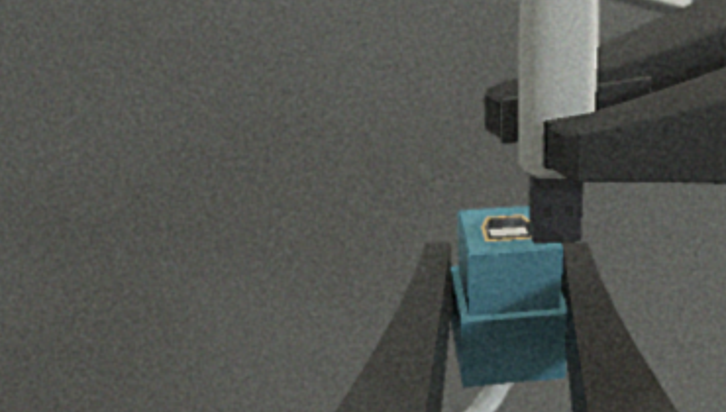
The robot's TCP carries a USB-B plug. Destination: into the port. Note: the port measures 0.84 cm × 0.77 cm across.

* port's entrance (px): (508, 227)
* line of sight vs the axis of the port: 60.7 degrees
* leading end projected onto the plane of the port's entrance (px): (552, 254)
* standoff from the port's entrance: 3.8 mm
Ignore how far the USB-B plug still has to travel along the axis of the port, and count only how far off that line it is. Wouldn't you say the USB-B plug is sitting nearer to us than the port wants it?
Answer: Yes
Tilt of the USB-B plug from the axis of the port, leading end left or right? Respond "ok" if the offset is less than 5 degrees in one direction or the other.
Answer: ok
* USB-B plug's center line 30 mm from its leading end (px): (557, 53)
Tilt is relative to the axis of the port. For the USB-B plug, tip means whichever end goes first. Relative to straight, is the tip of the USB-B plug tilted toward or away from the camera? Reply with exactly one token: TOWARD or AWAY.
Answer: TOWARD
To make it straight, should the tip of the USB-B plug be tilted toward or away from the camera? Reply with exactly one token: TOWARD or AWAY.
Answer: AWAY
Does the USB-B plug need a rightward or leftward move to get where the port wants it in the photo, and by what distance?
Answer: Leftward, 7.8 mm
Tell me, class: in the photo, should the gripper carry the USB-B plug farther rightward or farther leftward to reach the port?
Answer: It should carry it farther leftward.
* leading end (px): (552, 234)
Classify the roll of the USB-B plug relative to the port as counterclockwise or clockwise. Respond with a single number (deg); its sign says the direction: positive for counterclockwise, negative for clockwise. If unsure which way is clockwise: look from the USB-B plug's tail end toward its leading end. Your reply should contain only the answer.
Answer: -0.6
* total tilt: 5.3 degrees
